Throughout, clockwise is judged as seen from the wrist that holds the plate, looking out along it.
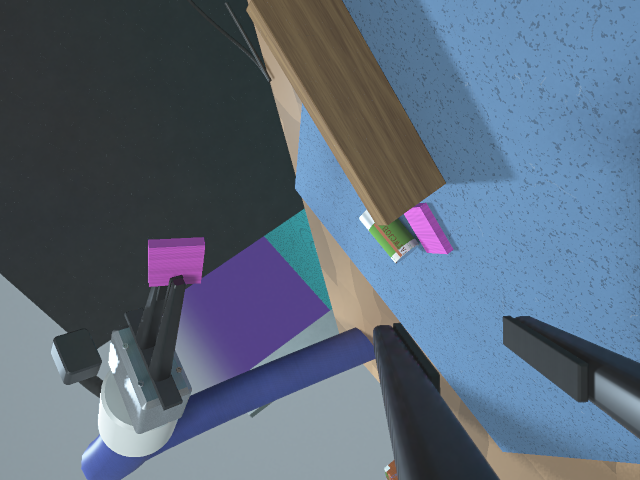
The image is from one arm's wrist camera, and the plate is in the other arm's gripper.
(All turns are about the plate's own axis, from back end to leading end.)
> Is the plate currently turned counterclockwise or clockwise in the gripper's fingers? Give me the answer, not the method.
counterclockwise

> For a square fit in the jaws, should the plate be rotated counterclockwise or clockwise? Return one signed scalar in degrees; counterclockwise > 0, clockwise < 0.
-17
